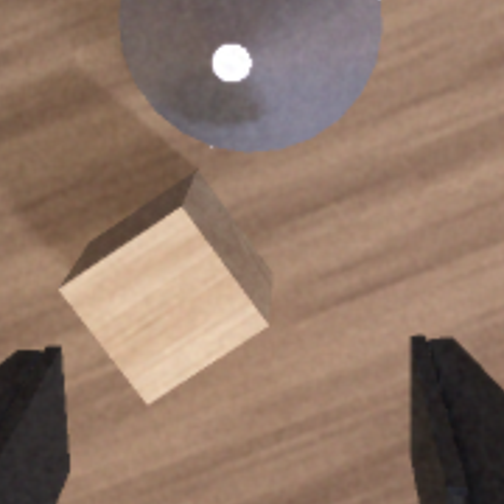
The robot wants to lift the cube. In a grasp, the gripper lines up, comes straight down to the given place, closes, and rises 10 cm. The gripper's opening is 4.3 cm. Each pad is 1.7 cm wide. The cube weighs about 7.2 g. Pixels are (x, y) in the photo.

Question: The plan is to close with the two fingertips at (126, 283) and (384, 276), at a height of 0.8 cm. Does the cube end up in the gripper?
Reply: No
